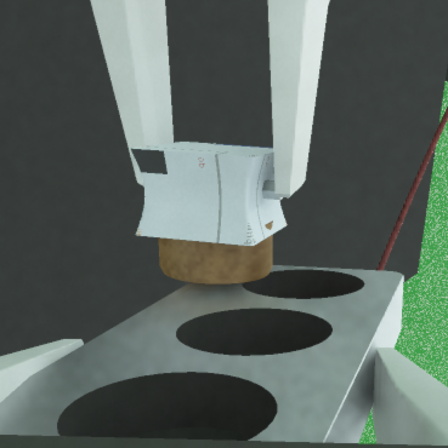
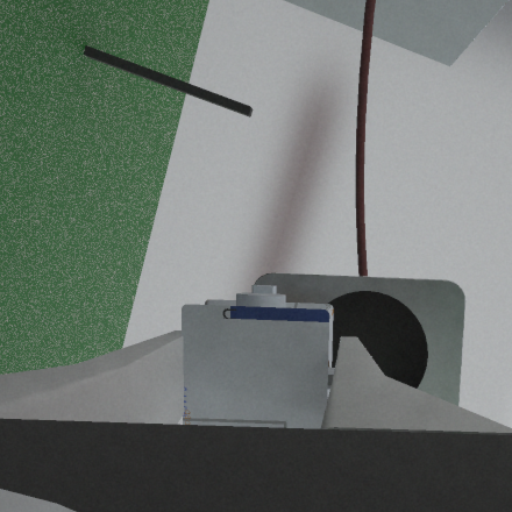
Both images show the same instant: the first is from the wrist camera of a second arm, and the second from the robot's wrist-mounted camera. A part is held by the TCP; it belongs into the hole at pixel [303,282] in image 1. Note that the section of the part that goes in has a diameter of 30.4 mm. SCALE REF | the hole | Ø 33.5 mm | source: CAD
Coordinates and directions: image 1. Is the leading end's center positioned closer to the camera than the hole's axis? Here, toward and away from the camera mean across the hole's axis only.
no
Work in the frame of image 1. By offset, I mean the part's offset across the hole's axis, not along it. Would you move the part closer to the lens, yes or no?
Yes
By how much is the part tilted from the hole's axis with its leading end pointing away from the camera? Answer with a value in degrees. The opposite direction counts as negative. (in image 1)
1
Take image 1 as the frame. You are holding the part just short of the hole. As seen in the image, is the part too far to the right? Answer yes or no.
No
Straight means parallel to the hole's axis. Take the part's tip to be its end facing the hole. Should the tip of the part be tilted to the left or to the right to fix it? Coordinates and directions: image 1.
The tip should be tilted to the right.
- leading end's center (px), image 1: x=216, y=270
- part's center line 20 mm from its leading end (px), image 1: x=215, y=195
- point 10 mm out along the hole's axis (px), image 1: x=303, y=246
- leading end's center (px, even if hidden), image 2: x=274, y=361
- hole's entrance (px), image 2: x=365, y=354
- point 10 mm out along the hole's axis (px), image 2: x=363, y=359
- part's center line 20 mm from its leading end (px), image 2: x=263, y=374
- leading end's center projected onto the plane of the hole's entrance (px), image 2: x=276, y=360
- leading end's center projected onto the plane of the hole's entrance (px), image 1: x=217, y=280
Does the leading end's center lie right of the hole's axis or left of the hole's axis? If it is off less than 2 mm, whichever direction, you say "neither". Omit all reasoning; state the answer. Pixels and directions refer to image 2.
left
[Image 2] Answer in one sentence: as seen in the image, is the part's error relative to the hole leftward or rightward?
Its error is leftward.
